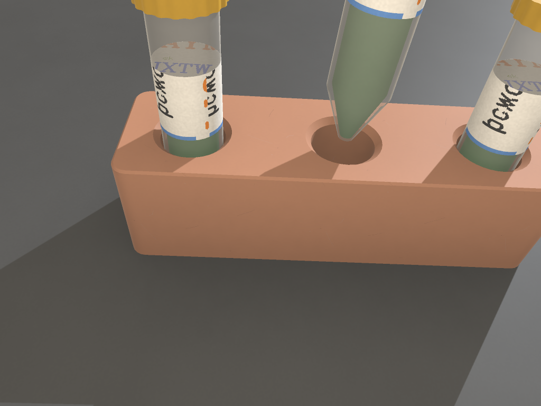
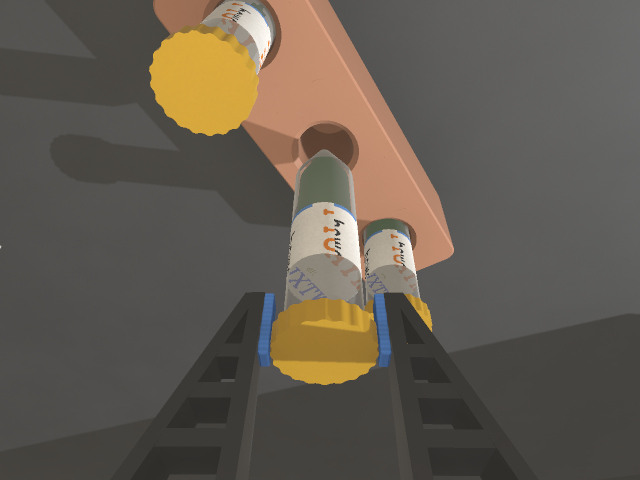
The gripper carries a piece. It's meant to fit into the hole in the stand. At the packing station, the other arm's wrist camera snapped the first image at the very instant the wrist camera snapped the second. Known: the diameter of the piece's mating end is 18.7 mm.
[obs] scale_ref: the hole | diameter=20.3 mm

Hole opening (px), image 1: (343, 139)
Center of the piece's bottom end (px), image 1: (345, 136)
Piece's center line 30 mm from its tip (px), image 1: (371, 45)
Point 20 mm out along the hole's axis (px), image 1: (356, 82)
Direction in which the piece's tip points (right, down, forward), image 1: [-0.11, 0.69, 0.71]
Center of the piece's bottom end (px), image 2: (324, 155)
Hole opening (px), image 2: (325, 152)
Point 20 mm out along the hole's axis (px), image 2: (322, 181)
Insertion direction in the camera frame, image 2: [0.05, -0.62, 0.78]
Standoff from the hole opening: 1 mm
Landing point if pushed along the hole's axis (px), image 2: (324, 153)
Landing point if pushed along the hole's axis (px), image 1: (344, 139)

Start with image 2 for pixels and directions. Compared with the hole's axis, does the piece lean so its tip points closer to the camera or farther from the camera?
Closer

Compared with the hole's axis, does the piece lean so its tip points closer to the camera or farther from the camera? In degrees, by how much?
Closer, 2 degrees

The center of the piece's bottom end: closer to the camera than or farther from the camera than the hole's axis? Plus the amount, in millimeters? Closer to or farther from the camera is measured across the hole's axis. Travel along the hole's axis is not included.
0 mm

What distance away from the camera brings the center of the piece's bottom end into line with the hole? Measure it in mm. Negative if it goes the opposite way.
0

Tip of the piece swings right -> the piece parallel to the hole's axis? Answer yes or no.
Yes
